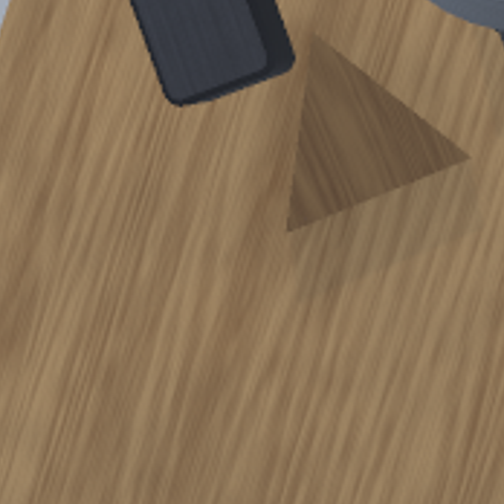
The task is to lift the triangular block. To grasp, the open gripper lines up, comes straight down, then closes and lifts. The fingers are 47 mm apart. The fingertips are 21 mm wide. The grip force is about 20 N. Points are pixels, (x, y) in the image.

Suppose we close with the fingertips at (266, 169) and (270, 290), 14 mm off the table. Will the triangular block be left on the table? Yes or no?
Yes
